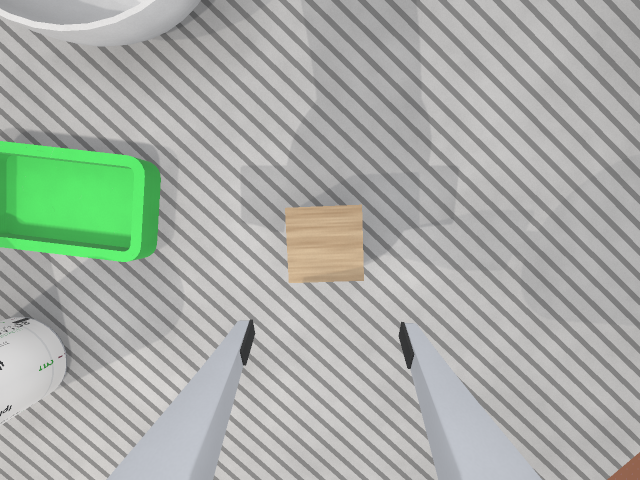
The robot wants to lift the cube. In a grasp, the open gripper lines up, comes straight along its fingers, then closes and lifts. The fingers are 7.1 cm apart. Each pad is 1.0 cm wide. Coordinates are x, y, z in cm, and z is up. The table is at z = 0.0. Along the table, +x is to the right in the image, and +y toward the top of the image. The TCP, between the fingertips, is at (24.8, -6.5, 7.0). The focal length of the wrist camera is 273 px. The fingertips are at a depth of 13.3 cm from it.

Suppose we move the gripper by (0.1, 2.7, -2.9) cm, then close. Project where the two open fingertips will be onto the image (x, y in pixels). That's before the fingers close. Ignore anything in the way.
(267, 261) and (388, 262)

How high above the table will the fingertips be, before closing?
4.1 cm

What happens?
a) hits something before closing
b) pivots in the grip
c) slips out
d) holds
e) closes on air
d

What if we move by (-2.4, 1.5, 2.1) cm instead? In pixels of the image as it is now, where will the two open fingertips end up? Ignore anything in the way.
(182, 310) and (354, 312)

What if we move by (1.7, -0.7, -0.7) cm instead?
(290, 334) and (428, 336)

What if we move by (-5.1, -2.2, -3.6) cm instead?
(190, 335) and (301, 337)

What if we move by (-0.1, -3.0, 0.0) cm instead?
(253, 384) and (396, 387)

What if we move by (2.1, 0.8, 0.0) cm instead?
(296, 311) and (443, 313)

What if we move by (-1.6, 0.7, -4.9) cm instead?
(249, 285) and (356, 287)

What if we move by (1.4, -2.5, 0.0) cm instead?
(283, 375) and (426, 378)

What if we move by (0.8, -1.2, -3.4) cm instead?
(282, 323) and (397, 324)
